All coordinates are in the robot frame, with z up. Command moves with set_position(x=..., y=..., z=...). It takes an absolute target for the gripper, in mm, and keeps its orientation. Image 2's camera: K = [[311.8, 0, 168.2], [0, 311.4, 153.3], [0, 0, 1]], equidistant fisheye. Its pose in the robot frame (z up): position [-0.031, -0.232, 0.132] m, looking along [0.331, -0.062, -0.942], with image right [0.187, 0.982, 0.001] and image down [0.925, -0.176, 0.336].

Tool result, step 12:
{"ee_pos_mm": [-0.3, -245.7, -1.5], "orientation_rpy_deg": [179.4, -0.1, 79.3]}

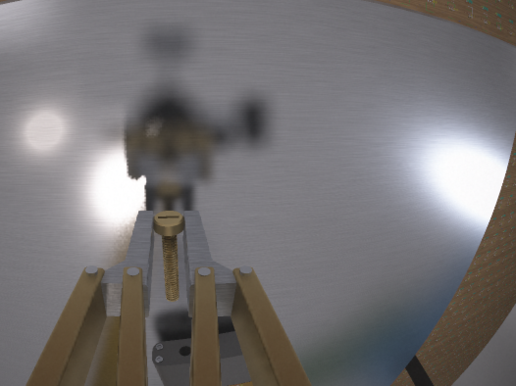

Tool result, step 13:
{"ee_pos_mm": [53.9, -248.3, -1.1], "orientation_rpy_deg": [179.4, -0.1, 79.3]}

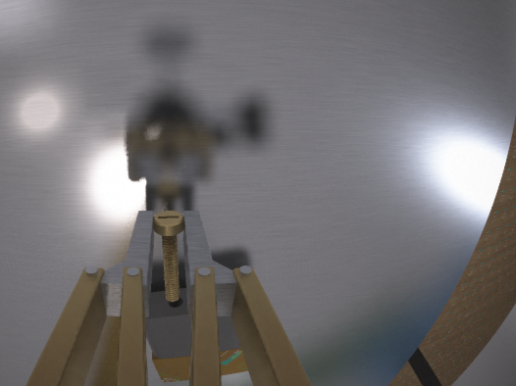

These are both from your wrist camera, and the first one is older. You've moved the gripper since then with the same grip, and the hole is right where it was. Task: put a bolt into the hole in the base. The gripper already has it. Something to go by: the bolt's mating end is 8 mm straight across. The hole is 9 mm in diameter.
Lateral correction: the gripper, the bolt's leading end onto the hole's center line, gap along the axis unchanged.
set_position(x=53.9, y=-247.7, z=-4.1)
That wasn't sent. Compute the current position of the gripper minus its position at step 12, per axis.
[54.2, -2.6, 0.4]
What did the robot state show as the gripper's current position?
[53.9, -248.3, -1.1]
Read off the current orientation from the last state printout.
[179.4, -0.1, 79.3]
